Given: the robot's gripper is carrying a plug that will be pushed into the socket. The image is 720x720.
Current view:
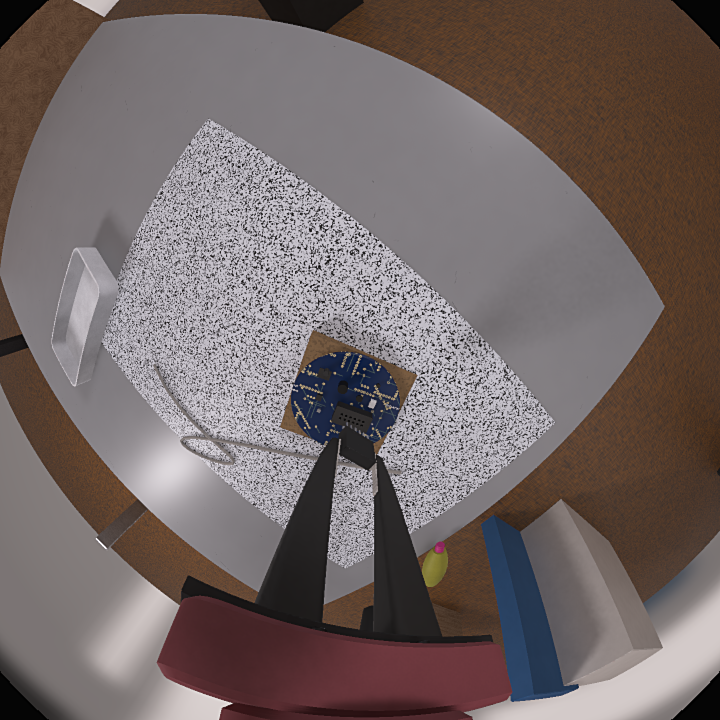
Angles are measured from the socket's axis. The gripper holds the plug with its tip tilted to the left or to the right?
The tip is tilted to the left.
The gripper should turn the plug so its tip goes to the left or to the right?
So the tip goes to the right.
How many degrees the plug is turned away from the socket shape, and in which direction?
17° clockwise
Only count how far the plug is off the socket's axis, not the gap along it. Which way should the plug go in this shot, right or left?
It should go left.
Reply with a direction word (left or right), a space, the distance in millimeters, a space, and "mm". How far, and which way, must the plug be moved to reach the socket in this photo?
left 3.2 mm
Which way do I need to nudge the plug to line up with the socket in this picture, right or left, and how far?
Left, 3.2 mm
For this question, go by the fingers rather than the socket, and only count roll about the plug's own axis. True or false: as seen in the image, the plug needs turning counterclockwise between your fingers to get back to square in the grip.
True
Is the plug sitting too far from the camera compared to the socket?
No
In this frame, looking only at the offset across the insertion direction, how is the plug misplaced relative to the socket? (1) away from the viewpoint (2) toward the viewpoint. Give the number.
2
